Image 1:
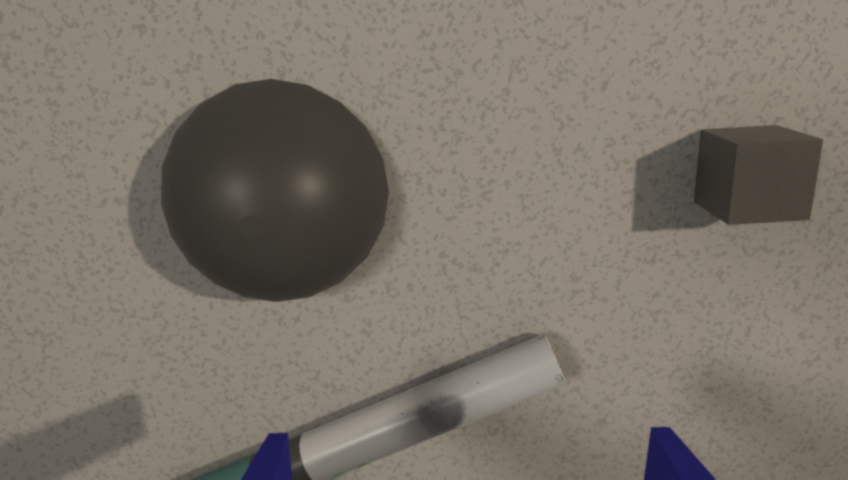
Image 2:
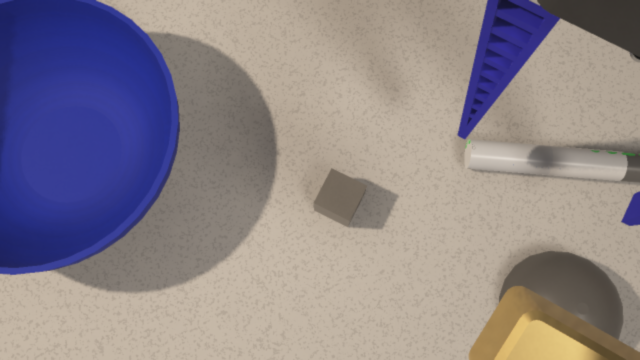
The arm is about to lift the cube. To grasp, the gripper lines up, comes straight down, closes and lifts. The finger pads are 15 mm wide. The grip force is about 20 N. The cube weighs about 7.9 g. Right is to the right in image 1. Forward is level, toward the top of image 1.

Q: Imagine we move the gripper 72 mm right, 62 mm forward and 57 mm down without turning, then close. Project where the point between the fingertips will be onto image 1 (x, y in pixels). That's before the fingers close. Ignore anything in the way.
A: (727, 121)

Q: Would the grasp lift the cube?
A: Yes
